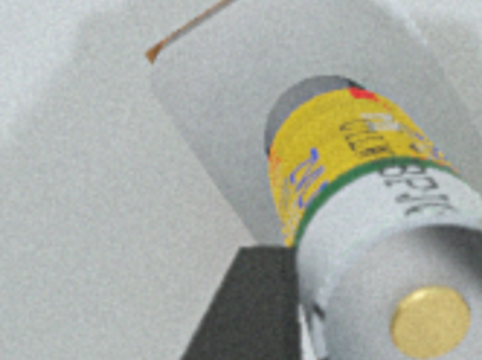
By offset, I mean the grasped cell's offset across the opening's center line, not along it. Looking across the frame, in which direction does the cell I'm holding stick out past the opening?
To the left.
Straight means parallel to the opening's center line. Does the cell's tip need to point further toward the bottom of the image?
Yes
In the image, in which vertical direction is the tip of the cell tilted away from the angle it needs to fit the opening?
Up
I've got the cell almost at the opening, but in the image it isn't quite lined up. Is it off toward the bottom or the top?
top
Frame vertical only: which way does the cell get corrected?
Toward the bottom
